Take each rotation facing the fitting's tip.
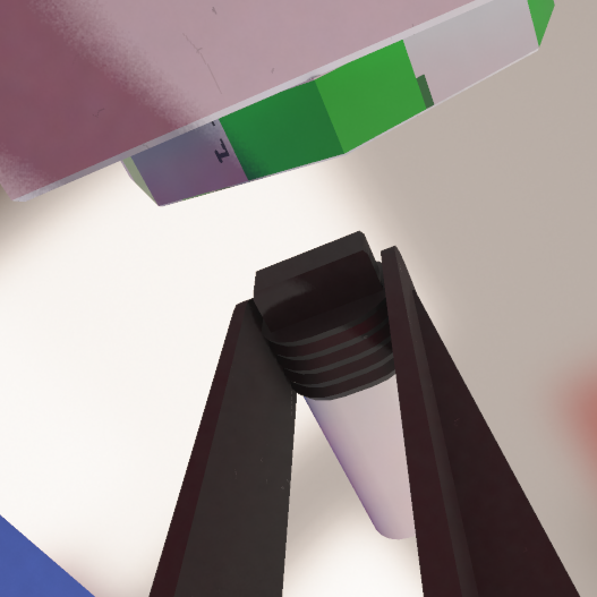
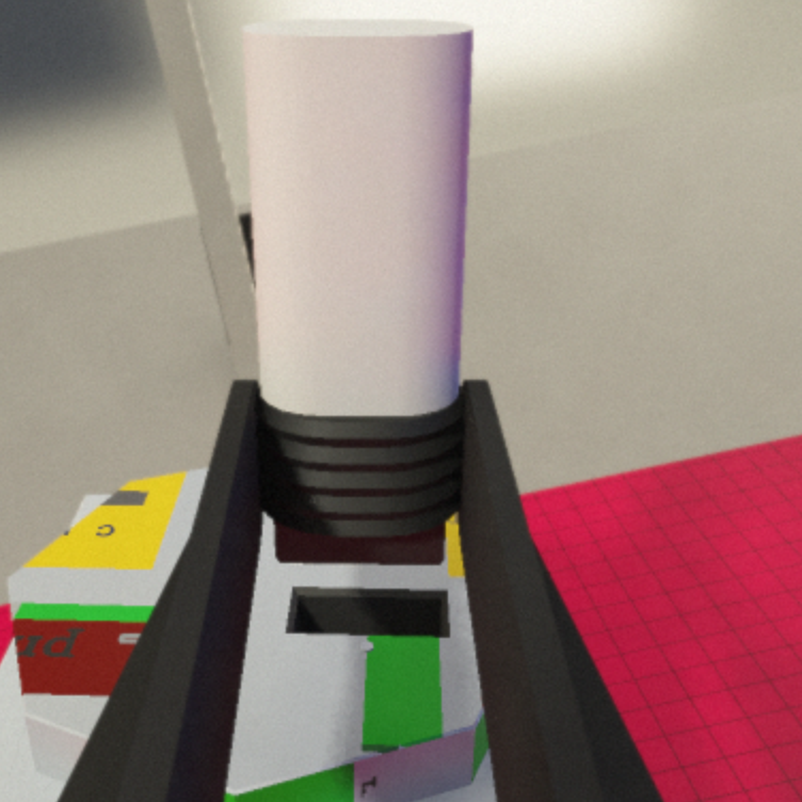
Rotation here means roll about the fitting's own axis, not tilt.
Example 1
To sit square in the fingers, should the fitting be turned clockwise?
Yes
